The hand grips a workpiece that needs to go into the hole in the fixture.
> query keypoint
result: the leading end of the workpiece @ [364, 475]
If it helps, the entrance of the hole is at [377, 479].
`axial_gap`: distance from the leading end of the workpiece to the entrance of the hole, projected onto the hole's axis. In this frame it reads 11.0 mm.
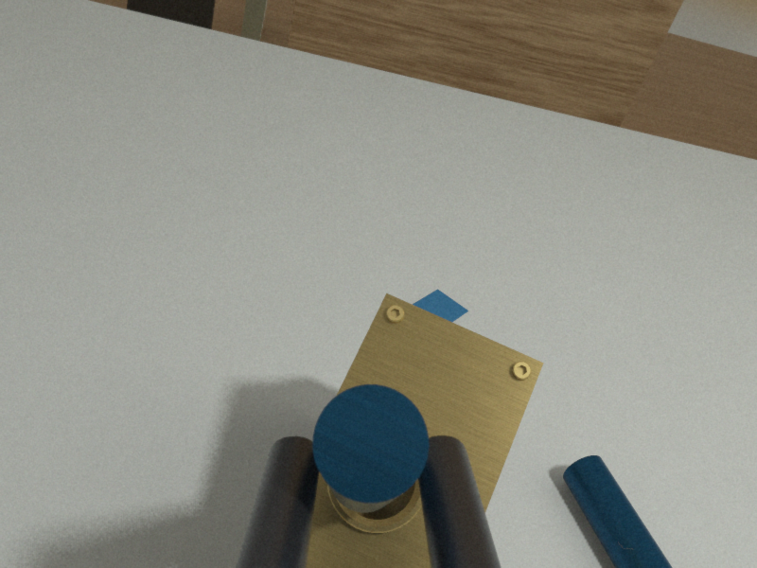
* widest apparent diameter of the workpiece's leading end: 74 px
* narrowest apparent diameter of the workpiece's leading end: 70 px
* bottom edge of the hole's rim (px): [377, 519]
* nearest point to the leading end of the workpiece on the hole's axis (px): [378, 476]
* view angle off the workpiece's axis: 4°

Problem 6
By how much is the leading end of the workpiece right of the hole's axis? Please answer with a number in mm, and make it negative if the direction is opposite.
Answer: -3.7

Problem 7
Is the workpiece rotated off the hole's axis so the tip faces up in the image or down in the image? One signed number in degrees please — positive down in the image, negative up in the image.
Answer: -1
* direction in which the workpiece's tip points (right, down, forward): [-0.03, 0.34, 0.94]

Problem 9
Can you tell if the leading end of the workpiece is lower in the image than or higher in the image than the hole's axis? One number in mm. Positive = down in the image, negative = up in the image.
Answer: -0.2
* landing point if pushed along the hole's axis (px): [364, 478]
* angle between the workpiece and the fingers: 33°
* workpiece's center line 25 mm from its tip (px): [365, 467]
